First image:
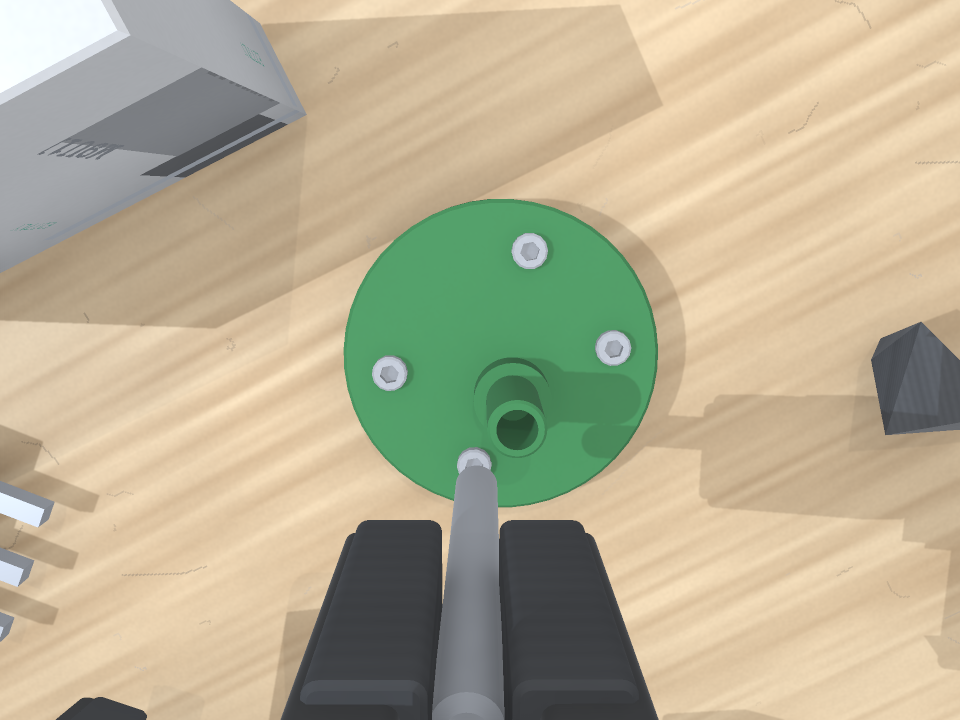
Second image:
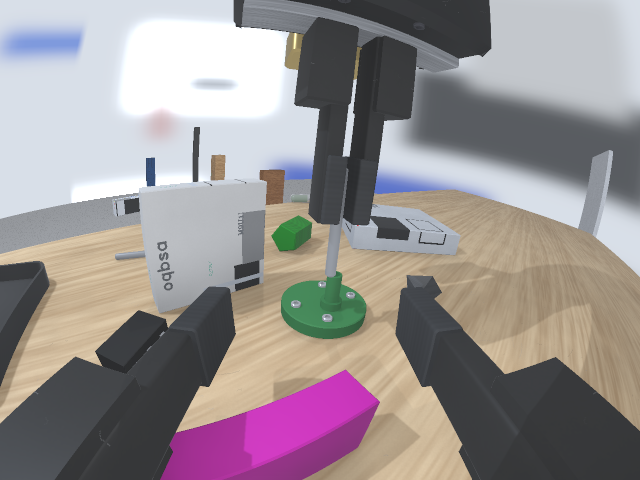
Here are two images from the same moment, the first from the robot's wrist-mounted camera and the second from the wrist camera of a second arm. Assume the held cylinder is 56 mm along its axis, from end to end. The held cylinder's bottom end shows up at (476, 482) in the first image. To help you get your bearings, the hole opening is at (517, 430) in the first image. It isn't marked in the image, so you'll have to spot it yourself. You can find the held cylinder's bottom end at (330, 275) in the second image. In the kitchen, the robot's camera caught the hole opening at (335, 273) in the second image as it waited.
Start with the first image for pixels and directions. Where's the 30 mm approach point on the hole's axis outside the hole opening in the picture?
(529, 507)

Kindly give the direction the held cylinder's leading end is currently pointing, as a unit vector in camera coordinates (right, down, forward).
[0.00, -0.20, 0.98]

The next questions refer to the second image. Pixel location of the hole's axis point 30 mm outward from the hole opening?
(342, 222)

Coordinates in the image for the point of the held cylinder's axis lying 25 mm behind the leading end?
(335, 230)

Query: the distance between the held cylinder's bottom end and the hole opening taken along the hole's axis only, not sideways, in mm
2.8 mm

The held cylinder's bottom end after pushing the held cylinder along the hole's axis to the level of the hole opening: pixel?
(329, 280)

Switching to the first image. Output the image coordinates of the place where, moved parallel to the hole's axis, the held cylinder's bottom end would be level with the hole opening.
(476, 476)

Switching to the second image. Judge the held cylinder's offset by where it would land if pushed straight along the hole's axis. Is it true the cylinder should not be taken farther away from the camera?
No

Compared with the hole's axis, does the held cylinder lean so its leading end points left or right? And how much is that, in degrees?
Right, 1°
